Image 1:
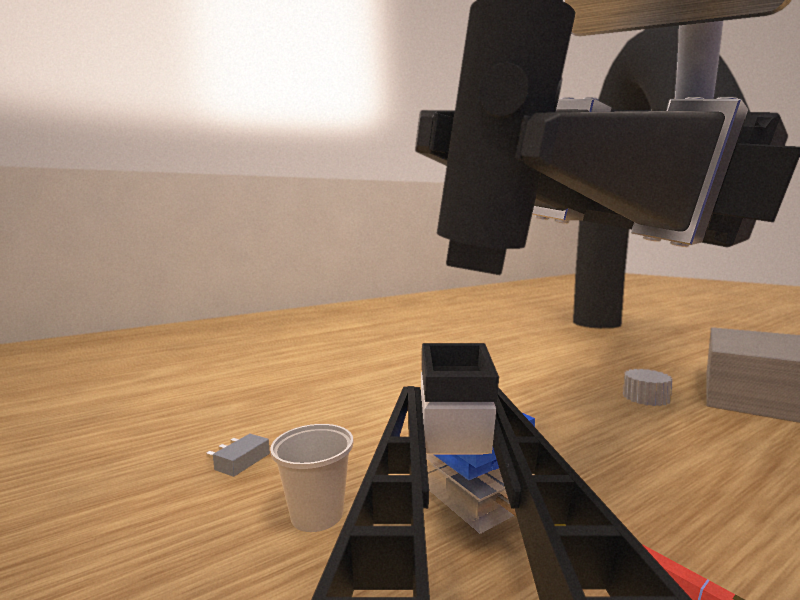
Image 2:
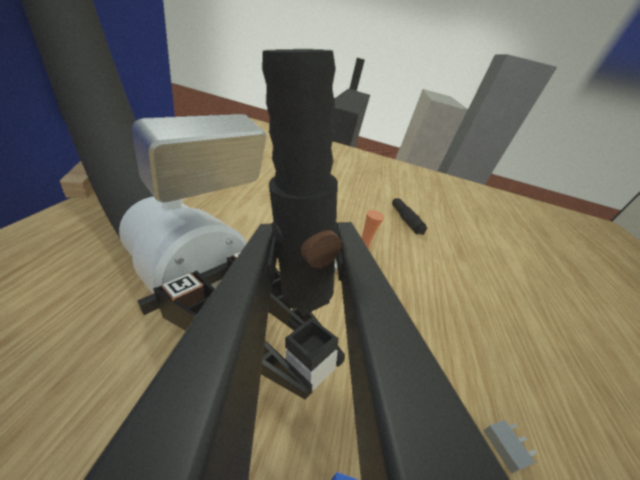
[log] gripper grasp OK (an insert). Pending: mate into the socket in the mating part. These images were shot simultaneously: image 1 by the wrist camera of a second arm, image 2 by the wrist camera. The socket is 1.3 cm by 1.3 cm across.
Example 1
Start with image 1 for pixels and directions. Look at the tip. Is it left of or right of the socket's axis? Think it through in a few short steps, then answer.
Tip at (475,265), socket at (457,357)
Gap along the axis ≈ 23.7 mm
Pushed straight in, it lands at (469,357)
Its miss has a component of 11.5 px right
Scale that way ≈ 4.1 px/mm
Offset = 11.5 / 4.1 = 2.8 mm
Answer: right
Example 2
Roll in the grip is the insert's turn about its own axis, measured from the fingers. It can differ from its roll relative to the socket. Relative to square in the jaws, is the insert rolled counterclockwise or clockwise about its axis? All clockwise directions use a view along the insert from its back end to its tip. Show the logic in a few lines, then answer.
Across its tip, its midline runs from (450,261) to (501,269)
Square in the fingers, that would run from (455,259) to (497,271)
So it's rolled about 29° counterclockwise
Answer: counterclockwise
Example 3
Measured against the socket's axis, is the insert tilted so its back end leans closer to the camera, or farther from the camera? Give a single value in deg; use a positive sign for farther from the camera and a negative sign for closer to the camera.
4
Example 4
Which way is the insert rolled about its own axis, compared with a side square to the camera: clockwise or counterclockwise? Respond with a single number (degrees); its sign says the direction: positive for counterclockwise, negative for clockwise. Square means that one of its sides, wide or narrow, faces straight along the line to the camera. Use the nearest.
-3
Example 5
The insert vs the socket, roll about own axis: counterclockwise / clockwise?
clockwise
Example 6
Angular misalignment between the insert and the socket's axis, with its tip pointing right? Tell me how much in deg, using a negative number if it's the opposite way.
-6
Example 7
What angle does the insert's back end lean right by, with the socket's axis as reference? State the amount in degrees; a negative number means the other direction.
6
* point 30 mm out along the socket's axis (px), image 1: (464,237)
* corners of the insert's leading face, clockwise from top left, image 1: (454,256), (501,264), (499,275), (446,266)
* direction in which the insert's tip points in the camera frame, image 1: [-0.12, 0.94, 0.31]
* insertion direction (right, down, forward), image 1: [0.00, 0.93, 0.36]
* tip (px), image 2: (308,299)
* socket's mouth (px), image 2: (312,337)
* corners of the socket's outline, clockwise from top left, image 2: (291,337), (312,321), (332,337), (311,355)
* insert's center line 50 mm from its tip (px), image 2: (303,181)
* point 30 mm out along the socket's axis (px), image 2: (314,284)
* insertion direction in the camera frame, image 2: [-0.04, 0.86, 0.50]
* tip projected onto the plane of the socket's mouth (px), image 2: (307,340)
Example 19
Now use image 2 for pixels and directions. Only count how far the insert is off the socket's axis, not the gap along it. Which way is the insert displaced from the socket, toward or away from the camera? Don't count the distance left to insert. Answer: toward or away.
toward
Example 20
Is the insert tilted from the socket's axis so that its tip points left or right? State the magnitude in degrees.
right, 3°
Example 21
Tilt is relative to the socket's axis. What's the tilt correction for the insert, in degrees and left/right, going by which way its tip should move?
3° left
